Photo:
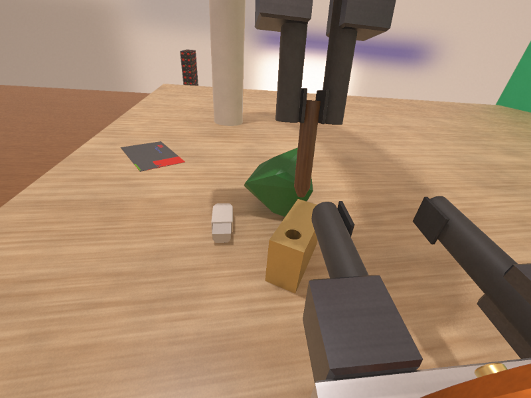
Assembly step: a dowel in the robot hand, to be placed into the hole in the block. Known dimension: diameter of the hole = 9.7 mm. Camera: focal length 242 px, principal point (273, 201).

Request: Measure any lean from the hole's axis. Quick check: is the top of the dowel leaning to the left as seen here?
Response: Yes.
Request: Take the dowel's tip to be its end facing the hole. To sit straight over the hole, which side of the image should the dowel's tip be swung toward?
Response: Left
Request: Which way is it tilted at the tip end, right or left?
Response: right
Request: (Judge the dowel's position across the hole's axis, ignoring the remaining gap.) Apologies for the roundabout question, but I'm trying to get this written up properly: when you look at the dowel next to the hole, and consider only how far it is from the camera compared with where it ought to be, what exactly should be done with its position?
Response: Move it closer to the camera
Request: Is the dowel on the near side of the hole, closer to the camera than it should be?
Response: No
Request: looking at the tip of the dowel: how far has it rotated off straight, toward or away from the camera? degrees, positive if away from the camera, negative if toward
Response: -10°
